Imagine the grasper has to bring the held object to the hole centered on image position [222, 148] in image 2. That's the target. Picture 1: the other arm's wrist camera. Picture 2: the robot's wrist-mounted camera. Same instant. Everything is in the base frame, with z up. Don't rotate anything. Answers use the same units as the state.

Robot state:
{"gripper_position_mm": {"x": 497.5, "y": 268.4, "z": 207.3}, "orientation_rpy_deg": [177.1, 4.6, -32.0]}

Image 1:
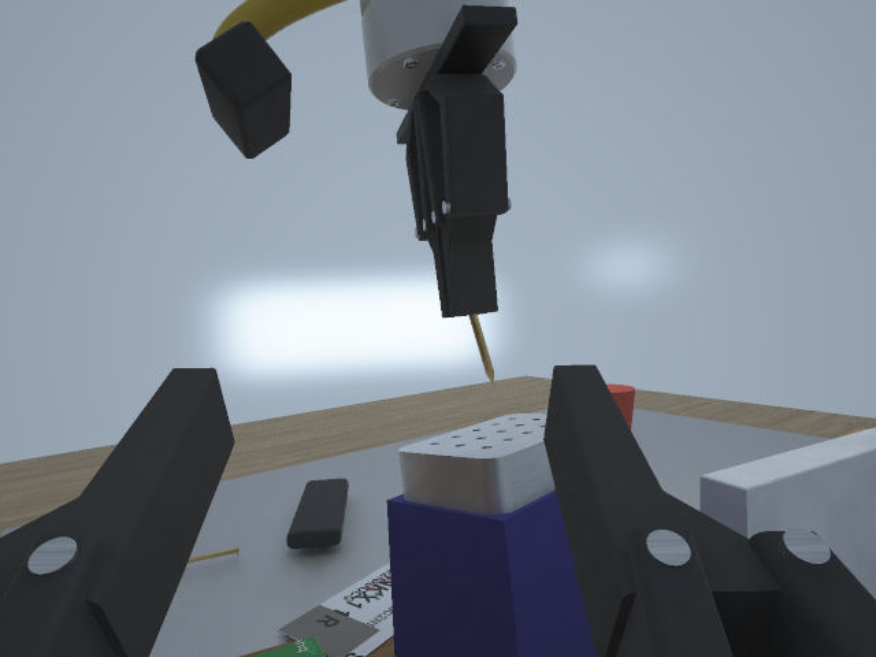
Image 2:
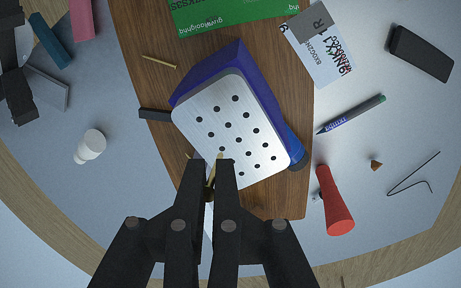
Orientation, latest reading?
[177.1, 4.6, -32.0]
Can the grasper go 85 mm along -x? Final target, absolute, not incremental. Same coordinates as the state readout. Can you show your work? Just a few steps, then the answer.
Now at {"x": 497.5, "y": 268.4, "z": 207.3}
Move by {"x": -85.0, "y": 0.0, "z": 0.0}
x: 497.5 - 85.0 = 412.5
y: 268.4 + 0.0 = 268.4
z: 207.3 + 0.0 = 207.3
Answer: {"x": 412.5, "y": 268.4, "z": 207.3}
